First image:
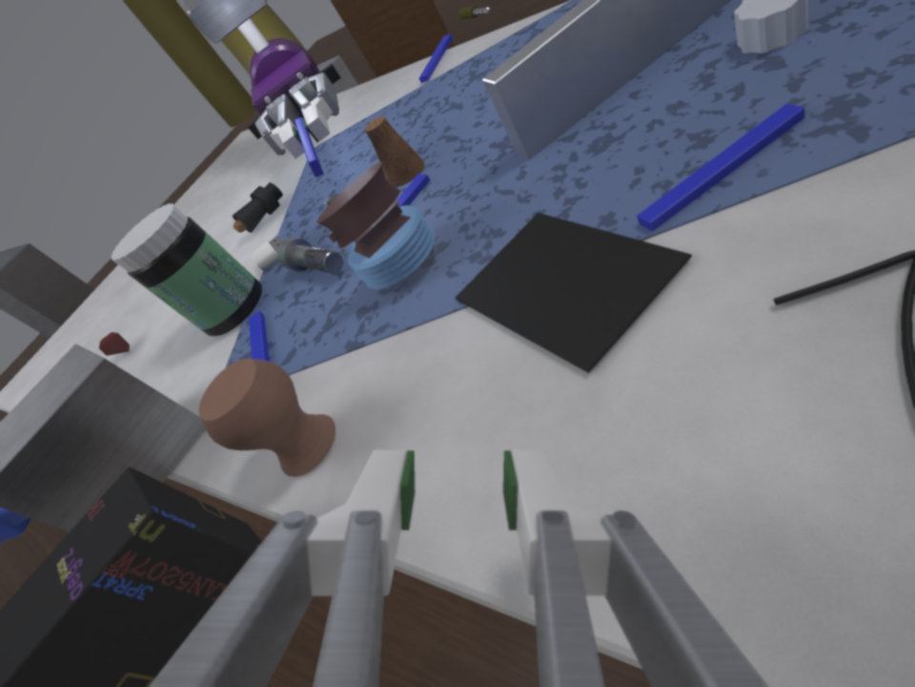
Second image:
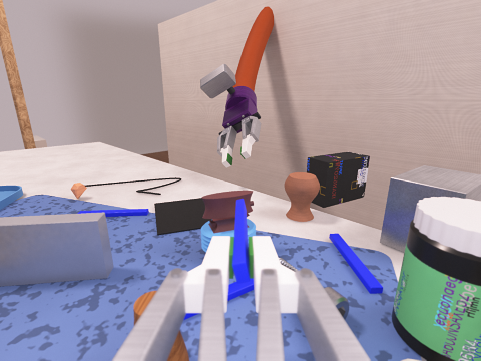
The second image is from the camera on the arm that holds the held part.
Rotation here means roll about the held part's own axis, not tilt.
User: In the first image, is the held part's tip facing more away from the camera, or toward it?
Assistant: Toward
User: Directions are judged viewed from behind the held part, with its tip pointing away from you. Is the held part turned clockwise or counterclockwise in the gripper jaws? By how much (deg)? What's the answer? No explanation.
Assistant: Counterclockwise, 13 degrees
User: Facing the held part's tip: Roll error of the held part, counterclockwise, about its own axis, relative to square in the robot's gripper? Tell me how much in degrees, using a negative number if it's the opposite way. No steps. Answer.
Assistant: -13
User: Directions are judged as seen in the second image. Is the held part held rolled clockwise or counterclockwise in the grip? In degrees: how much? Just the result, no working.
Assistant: Counterclockwise, 13 degrees
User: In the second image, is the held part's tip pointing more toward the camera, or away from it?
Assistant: Away
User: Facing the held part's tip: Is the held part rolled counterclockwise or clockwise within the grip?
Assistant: Clockwise
